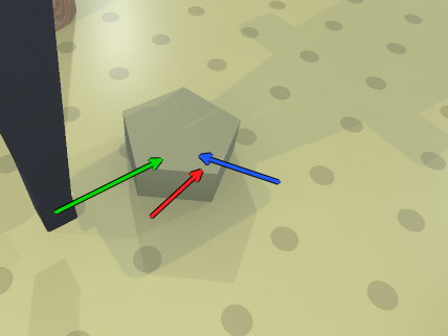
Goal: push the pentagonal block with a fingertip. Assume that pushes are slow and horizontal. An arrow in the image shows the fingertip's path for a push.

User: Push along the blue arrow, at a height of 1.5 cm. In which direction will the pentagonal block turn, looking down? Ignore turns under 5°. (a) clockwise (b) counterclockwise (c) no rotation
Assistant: a
